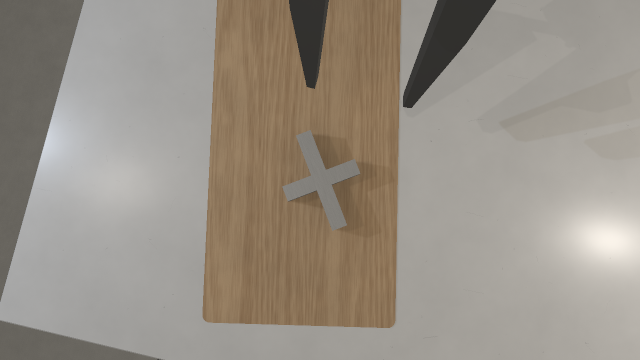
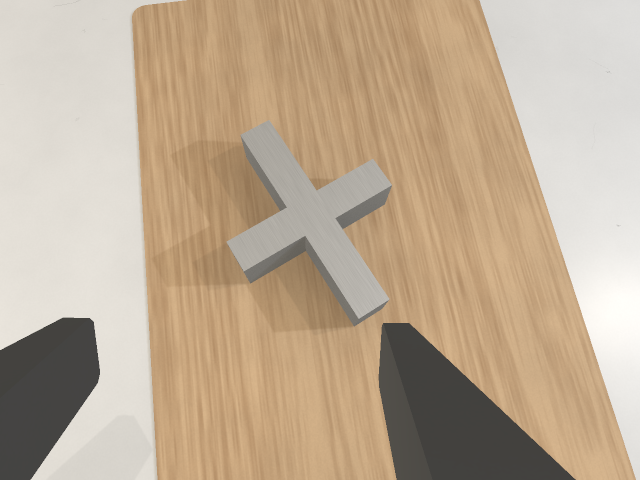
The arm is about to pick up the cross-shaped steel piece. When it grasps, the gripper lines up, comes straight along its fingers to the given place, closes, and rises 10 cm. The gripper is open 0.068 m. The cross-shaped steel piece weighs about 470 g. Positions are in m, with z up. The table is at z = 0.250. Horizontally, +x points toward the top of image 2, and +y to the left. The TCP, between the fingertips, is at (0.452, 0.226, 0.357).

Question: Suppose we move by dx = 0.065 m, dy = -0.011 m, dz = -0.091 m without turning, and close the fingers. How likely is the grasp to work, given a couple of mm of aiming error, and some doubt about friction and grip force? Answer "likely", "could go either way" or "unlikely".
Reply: could go either way
